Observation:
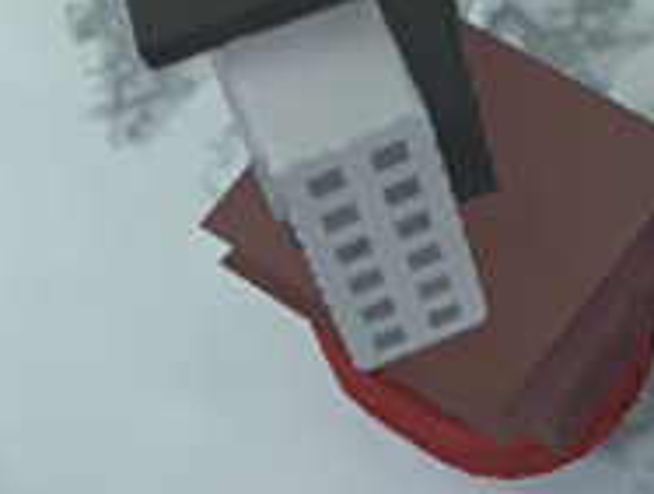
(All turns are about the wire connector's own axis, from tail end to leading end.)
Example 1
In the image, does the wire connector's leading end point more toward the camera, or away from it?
Toward
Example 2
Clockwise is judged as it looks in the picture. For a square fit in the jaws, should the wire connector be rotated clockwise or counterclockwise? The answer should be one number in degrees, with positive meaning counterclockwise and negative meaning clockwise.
7.3
